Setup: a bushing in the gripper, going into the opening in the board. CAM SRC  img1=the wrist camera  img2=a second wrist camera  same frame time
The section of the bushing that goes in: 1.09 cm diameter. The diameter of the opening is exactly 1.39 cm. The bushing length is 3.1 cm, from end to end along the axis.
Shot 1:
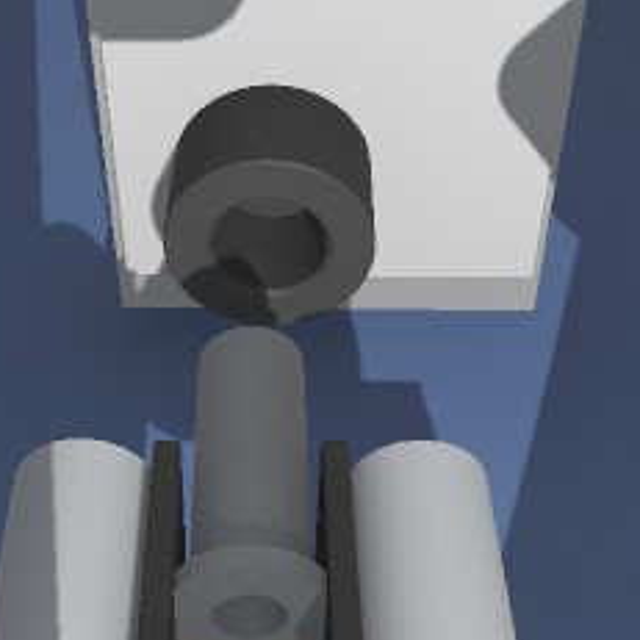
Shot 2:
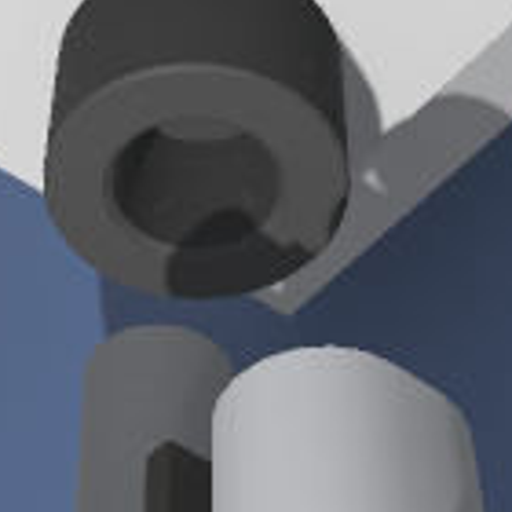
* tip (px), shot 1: [251, 364]
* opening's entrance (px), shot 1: [268, 249]
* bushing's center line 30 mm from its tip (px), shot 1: [250, 609]
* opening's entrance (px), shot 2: [196, 191]
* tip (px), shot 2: [158, 379]
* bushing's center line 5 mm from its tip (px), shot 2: [157, 428]
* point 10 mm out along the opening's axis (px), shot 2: [193, 274]
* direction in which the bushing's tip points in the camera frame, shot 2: [0.00, -0.65, 0.76]
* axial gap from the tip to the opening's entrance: 21.6 mm
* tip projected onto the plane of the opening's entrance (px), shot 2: [167, 188]
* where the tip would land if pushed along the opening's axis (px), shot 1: [258, 236]

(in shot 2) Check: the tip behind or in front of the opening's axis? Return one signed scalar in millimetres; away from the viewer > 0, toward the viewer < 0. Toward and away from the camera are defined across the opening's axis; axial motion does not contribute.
-0.2

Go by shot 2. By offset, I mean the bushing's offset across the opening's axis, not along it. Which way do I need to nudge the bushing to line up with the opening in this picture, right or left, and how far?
Right, 2.3 mm
